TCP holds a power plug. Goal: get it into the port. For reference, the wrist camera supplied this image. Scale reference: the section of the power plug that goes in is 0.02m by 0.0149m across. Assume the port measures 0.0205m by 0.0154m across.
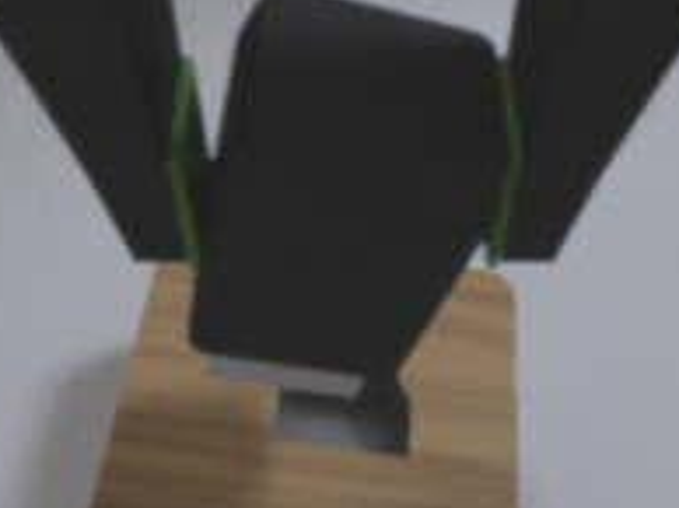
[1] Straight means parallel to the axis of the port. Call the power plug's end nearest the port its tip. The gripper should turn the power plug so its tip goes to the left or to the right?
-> So the tip goes to the right.
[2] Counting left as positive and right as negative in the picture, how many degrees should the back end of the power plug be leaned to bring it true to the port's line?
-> 9°
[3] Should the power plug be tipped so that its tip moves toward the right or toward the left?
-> Its tip should move toward the right.
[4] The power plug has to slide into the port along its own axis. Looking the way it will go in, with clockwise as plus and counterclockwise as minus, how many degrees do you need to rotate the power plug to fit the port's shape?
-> +5°
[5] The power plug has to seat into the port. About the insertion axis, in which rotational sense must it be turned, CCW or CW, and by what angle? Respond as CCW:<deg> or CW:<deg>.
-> CW:5
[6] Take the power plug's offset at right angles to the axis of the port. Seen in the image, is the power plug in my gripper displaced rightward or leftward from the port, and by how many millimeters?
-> Leftward, 10.4 mm
